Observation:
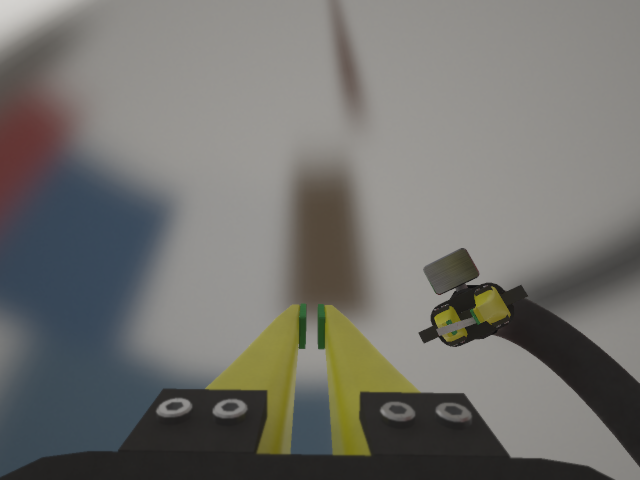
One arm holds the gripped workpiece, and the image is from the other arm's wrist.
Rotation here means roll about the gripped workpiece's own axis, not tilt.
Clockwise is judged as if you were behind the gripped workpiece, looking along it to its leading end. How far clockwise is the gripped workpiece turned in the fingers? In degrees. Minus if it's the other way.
-6

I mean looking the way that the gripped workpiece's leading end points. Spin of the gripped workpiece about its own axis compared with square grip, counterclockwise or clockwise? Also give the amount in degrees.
6 degrees counterclockwise
